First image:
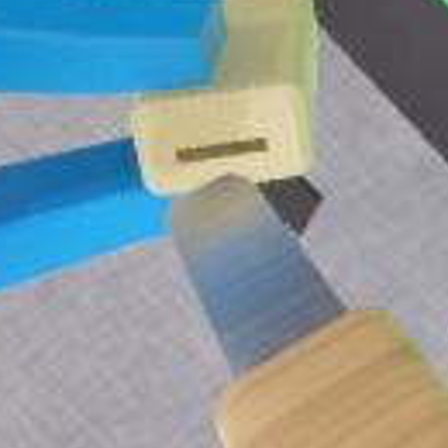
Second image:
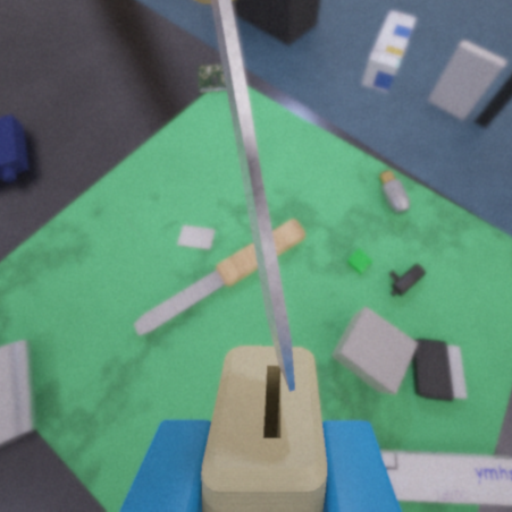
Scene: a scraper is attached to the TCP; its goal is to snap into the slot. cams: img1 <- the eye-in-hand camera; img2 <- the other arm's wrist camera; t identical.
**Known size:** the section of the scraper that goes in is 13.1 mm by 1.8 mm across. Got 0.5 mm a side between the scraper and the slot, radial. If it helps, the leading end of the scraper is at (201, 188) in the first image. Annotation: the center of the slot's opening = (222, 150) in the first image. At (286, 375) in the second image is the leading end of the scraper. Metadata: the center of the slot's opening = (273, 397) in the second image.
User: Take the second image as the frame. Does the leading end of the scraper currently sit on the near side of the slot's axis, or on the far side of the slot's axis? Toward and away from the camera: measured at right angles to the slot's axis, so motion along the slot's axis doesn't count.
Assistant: Near side
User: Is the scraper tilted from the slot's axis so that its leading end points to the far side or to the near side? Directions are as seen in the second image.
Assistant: Near side
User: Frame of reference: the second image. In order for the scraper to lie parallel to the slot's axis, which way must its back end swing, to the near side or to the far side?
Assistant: Near side
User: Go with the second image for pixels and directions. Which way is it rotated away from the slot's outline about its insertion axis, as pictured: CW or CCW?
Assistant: CCW
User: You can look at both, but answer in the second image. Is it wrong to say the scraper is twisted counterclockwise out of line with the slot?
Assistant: No
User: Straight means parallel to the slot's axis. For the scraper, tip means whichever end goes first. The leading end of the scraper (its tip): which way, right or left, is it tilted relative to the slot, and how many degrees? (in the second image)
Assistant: Right, 13°
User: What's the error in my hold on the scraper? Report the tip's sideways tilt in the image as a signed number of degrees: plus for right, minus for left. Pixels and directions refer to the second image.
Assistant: 13°
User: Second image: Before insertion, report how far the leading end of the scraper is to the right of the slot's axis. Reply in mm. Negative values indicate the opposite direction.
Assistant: 2
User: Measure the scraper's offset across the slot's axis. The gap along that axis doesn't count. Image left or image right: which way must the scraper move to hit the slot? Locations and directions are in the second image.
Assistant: Image left
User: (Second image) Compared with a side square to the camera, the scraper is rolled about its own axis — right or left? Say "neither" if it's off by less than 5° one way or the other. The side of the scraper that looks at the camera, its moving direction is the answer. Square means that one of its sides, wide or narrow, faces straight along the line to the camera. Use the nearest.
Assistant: Right
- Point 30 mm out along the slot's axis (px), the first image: (201, 264)
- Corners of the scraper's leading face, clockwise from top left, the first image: (171, 200), (228, 172), (231, 176), (173, 205)
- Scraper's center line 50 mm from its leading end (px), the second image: (233, 78)
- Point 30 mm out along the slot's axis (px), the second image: (280, 241)
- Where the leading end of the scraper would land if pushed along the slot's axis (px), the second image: (284, 412)
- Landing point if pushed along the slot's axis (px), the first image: (206, 162)
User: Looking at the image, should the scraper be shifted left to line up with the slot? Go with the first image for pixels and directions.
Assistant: No
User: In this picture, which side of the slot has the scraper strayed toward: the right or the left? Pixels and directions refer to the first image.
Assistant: It has strayed toward the left.
